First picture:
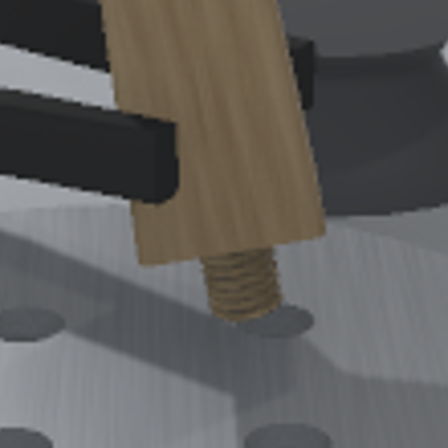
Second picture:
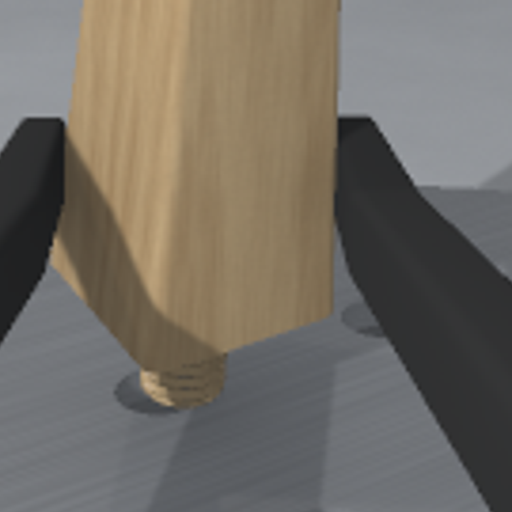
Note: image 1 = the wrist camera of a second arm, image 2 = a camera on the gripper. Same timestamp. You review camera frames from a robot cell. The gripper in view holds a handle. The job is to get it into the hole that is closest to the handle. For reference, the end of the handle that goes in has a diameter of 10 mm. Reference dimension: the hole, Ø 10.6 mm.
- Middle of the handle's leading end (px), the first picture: [246, 305]
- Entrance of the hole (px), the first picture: [275, 320]
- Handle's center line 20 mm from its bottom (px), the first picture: [220, 165]
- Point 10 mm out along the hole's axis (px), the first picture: [275, 252]
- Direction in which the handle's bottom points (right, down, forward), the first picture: [0.17, 0.87, 0.46]
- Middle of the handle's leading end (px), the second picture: [182, 381]
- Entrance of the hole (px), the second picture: [159, 390]
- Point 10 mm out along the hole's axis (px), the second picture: [159, 310]
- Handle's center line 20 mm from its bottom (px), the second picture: [193, 228]
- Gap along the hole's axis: 2.6 mm
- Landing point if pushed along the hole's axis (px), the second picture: [182, 403]
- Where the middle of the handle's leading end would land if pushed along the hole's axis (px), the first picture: [246, 323]
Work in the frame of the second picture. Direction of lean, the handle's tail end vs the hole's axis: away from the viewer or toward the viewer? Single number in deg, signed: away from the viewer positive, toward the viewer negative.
-9
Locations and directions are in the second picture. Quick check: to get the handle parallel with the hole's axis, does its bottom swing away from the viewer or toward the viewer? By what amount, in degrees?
Toward, 9 degrees
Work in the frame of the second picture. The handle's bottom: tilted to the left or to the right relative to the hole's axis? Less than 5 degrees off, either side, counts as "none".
none
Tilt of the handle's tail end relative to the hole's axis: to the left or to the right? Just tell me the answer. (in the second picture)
Right
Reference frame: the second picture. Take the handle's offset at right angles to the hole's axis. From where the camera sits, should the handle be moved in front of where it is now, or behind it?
behind
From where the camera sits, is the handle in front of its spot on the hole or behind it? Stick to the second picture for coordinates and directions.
in front
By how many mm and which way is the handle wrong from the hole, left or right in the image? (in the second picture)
2.6 mm right
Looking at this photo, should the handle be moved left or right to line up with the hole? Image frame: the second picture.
It should be moved left.
